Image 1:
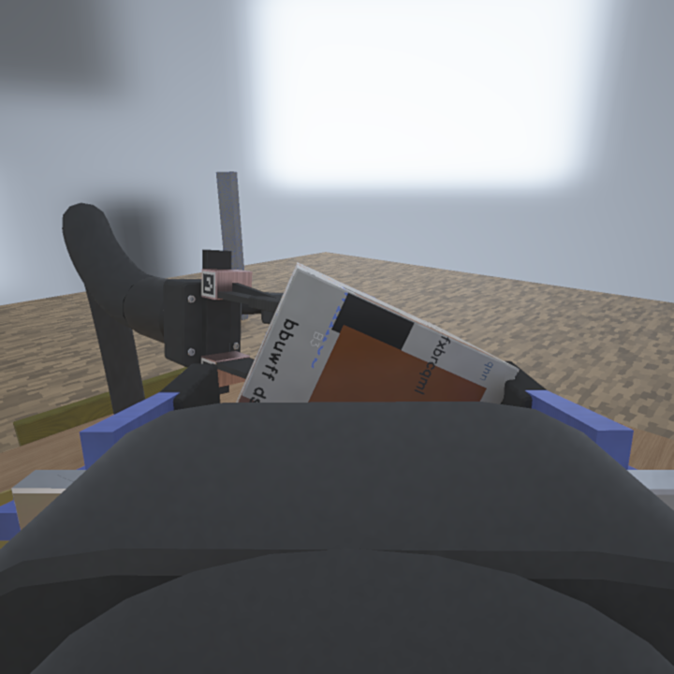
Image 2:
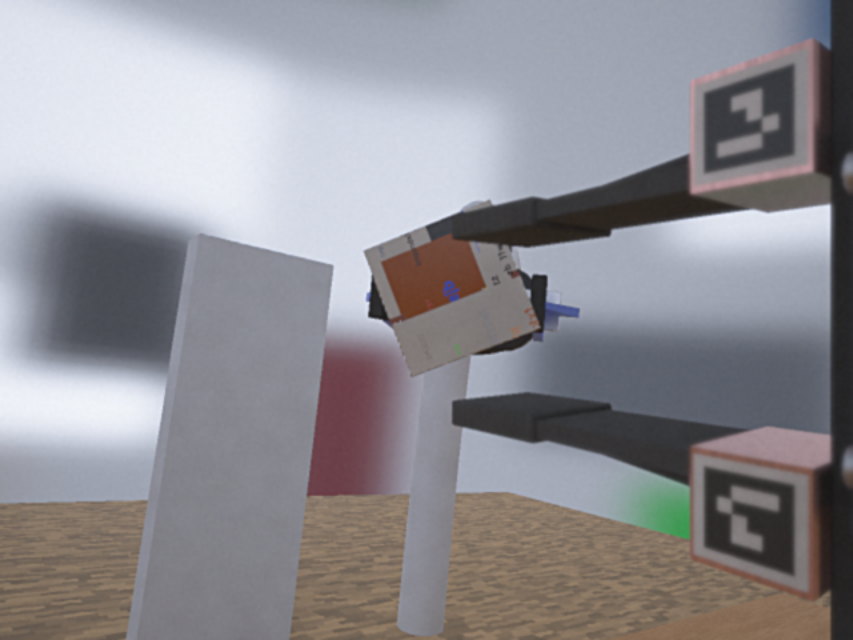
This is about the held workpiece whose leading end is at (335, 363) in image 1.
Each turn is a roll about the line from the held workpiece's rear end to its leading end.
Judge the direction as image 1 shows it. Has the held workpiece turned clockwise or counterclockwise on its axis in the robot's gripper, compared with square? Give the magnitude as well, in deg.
26 deg clockwise
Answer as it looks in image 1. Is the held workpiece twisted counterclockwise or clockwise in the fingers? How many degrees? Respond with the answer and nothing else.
26 deg clockwise
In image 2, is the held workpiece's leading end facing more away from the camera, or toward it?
toward
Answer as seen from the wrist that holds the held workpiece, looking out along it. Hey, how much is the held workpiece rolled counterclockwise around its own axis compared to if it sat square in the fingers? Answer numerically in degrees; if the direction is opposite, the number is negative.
-26
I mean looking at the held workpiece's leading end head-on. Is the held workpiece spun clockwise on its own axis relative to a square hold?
no
